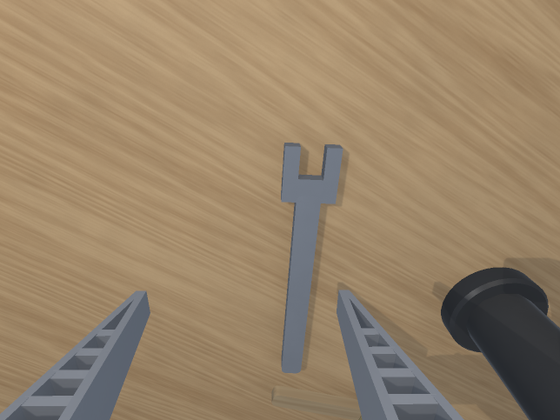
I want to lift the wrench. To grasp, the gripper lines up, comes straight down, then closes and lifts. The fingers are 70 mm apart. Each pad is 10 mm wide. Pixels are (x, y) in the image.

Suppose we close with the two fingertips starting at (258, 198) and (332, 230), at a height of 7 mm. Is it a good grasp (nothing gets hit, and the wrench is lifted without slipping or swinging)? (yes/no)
no
